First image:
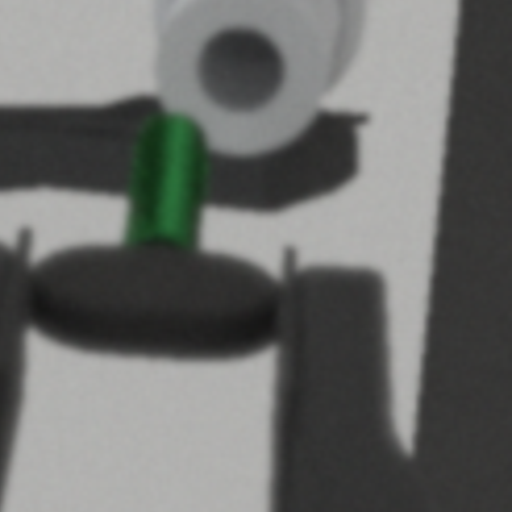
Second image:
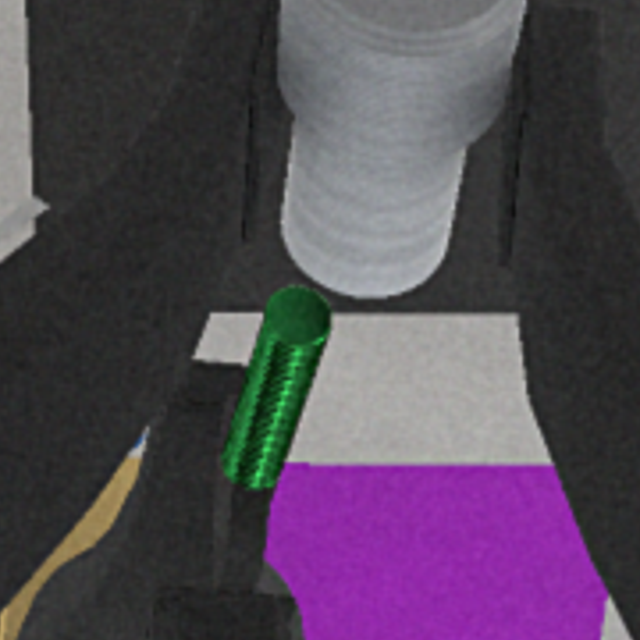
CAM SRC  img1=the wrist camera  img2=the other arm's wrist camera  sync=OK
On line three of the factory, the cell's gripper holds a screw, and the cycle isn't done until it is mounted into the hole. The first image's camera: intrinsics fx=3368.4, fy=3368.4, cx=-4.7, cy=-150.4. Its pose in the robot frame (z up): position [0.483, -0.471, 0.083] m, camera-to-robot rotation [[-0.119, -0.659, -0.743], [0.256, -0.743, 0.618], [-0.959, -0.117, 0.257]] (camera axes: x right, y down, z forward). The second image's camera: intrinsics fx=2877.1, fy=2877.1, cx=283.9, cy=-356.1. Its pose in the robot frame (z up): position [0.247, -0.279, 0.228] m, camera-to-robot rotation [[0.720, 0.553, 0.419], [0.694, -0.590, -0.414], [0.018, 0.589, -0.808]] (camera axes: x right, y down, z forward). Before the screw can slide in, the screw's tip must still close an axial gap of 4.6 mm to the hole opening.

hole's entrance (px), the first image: (240, 69)
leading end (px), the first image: (172, 144)
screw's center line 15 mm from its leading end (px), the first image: (160, 247)
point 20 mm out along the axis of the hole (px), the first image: (209, 164)
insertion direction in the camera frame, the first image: [0.15, -0.17, 0.97]
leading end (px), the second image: (299, 315)
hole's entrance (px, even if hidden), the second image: (365, 225)
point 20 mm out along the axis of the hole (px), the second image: (333, 416)
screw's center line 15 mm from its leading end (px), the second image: (259, 440)
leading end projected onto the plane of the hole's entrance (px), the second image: (306, 268)
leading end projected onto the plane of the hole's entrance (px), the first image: (180, 123)
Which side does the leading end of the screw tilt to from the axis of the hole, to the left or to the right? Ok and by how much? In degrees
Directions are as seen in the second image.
5° right
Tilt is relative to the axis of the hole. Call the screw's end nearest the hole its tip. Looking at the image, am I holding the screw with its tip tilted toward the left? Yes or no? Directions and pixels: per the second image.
No
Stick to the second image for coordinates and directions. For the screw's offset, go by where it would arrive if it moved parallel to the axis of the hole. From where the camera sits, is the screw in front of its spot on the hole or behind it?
in front
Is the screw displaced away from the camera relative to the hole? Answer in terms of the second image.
No
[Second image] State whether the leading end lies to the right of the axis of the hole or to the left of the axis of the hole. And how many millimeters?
2.9 mm left
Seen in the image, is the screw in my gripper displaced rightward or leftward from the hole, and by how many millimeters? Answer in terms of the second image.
Leftward, 2.9 mm
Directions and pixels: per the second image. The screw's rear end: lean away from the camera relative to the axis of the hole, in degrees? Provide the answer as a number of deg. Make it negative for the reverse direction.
+3
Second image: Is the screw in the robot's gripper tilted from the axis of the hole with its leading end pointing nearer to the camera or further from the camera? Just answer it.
nearer
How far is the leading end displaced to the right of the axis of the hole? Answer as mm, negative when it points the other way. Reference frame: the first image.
-3.3
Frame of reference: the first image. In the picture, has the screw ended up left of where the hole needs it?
Yes
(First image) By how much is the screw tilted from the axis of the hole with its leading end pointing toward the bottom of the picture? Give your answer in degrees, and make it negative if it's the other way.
-5
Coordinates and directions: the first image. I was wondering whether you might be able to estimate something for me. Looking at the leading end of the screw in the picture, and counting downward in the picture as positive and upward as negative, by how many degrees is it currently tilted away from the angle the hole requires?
-5°
